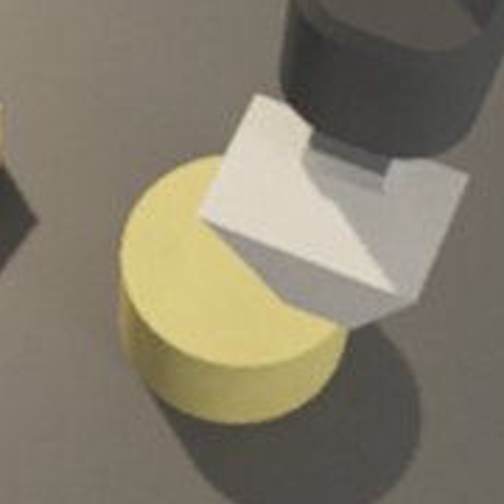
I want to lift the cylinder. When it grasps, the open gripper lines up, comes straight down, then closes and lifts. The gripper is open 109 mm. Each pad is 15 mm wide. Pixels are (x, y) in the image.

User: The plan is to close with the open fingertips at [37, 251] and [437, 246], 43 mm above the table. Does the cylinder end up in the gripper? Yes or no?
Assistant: No
